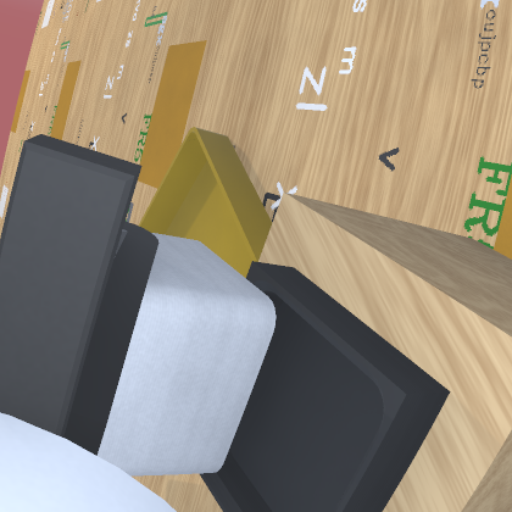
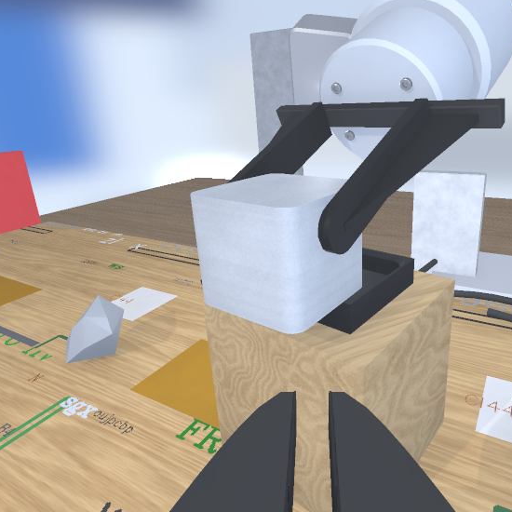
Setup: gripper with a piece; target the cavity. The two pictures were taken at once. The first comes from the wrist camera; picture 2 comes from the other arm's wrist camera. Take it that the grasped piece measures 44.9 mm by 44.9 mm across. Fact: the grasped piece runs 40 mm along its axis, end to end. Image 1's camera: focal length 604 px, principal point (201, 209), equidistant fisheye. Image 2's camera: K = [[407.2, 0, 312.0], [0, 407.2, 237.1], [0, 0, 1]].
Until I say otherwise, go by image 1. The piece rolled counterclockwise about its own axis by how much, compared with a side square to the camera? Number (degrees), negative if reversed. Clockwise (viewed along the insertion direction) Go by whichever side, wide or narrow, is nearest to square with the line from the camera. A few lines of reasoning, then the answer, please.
Across its leading end, its midline runs from (177, 427) to (231, 266)
Square to the camera, that would run from (197, 443) to (209, 260)
So it's rolled about 27° clockwise
Final answer: -27

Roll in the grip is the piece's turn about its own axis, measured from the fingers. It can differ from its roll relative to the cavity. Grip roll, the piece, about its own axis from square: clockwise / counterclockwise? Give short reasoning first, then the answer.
Across its leading end, its midline runs from (177, 427) to (231, 266)
Square in the fingers, that would run from (176, 424) to (233, 268)
So it's rolled about 3° counterclockwise
Final answer: Counterclockwise

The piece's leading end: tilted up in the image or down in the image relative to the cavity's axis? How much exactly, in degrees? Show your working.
Leading end at (203, 351)
10 mm back along its center line: (166, 349)
If it were straight, that would be at (166, 349)
The difference has a component of 0.0 px up in the image
At about 4.24 px/mm, that's 0.0 / 4.24 = 0.0 mm
Its back end leans asin(0.0 / 10) = 0° that way
Final answer: 0°

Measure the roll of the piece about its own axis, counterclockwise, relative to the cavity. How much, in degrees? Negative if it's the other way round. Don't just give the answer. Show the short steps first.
Across its leading end, its midline runs from (177, 427) to (231, 266)
Matched to the cavity, that would run from (176, 424) to (233, 268)
So it's rolled about 3° counterclockwise
Final answer: 3

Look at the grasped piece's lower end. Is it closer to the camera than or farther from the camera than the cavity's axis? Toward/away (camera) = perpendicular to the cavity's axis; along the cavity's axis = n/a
Farther

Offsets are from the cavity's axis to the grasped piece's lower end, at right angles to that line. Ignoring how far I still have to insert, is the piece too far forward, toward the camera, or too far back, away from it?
It's too far back.
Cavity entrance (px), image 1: (269, 428)
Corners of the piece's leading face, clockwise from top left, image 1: (191, 234), (282, 308), (216, 482), (146, 381)
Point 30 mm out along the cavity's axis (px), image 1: (132, 430)
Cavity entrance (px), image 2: (332, 265)
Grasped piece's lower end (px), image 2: (285, 292)
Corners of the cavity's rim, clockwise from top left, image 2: (257, 271), (321, 241), (404, 259), (347, 298)
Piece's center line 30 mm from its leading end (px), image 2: (280, 214)
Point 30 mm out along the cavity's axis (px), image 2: (330, 197)
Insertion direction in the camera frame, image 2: [0.04, 0.95, 0.32]
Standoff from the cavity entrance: 0.2 mm
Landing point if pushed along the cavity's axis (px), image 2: (285, 292)
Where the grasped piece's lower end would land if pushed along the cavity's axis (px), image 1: (203, 351)

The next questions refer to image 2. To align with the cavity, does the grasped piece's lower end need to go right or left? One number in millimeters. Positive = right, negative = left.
19.3

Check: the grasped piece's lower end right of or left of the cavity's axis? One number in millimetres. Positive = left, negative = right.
19.3

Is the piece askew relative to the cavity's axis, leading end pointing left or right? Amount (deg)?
0°
